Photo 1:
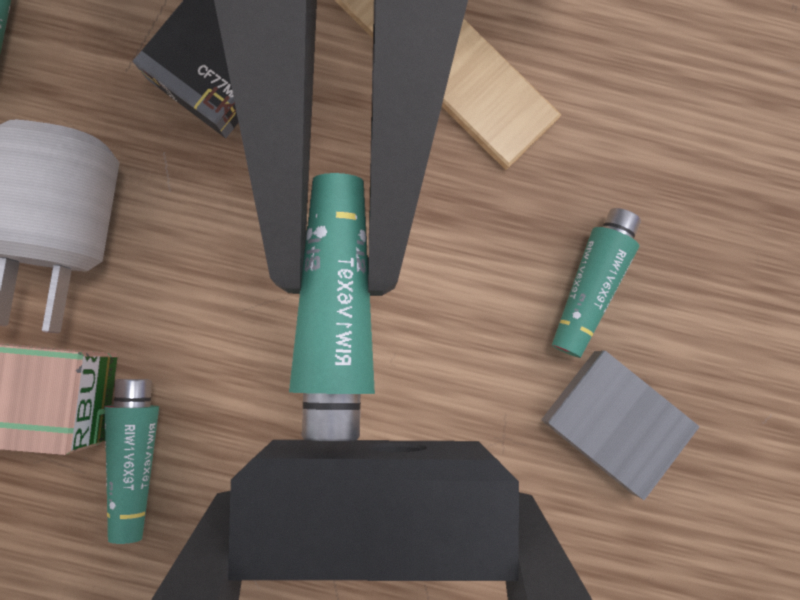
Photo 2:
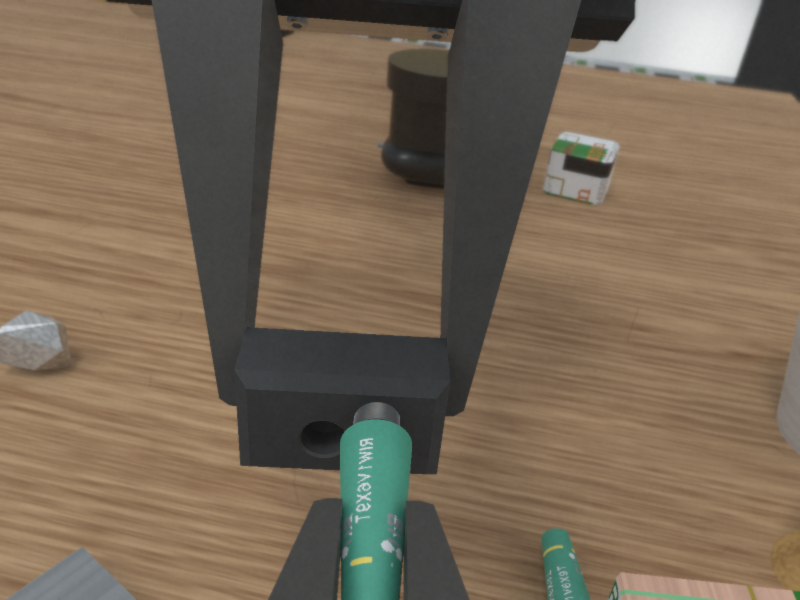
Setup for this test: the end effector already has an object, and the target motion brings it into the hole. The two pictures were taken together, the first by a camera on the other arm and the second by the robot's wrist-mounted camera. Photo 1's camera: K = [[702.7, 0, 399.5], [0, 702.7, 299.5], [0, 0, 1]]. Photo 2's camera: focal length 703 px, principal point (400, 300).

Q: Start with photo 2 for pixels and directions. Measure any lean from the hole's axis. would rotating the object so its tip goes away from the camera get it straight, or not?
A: yes
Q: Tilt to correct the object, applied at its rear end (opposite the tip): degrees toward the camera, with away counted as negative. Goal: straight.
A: 3°
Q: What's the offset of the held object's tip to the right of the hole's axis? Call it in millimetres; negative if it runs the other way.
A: 9.8
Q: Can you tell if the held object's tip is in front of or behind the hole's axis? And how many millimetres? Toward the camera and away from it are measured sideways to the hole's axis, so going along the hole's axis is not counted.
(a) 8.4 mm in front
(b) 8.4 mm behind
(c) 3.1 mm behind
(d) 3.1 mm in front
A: a
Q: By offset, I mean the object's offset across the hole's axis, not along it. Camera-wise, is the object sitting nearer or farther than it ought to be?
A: nearer
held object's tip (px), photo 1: (330, 438)
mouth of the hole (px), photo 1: (396, 447)
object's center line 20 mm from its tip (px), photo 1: (334, 302)
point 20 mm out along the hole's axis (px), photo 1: (398, 320)
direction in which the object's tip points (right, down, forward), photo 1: [-0.02, 0.99, -0.11]
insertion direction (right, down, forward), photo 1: [-0.01, 1.00, -0.06]
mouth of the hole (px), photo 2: (323, 439)
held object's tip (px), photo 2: (377, 418)
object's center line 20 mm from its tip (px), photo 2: (373, 508)
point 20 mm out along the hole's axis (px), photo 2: (313, 523)
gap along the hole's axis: 2.4 mm
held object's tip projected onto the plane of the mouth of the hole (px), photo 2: (377, 409)
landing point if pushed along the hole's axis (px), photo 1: (330, 455)
